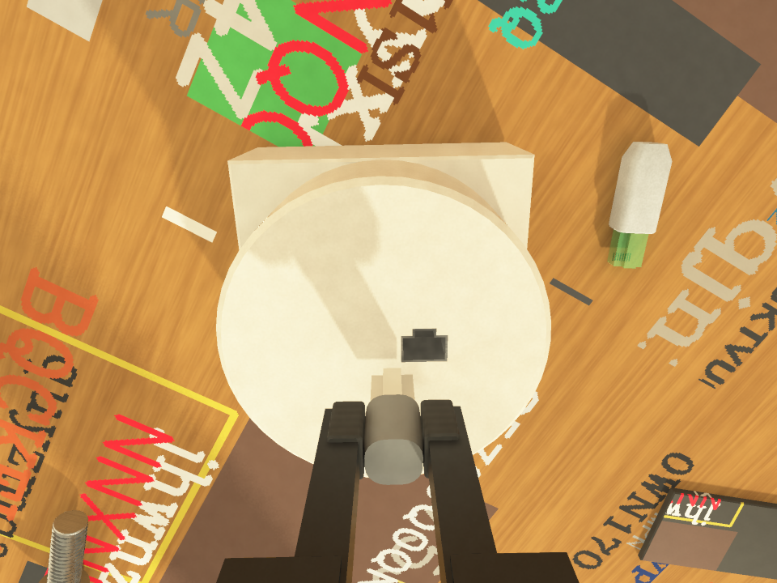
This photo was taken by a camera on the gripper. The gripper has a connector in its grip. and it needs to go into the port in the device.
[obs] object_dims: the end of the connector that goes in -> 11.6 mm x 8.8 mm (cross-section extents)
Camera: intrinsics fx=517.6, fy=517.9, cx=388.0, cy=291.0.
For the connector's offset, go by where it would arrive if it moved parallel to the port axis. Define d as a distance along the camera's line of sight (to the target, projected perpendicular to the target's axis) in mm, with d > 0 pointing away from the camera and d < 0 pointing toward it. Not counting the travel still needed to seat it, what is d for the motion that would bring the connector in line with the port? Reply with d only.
-8.0
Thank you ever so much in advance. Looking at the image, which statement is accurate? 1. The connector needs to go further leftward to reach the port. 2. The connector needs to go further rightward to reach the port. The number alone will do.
2
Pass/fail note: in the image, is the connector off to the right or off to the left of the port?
Off to the left
